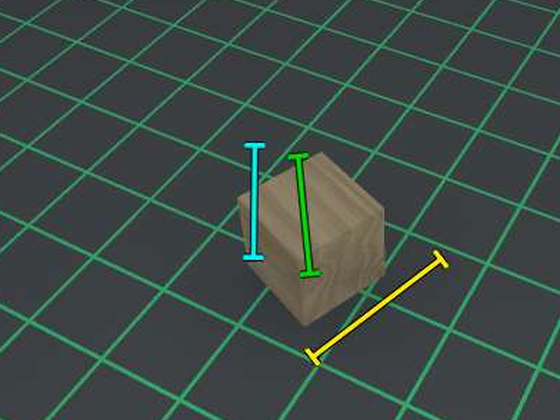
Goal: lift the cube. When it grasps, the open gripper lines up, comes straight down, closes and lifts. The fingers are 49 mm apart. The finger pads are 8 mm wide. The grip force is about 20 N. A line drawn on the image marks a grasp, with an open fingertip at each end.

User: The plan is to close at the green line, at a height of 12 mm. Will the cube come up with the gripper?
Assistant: No.
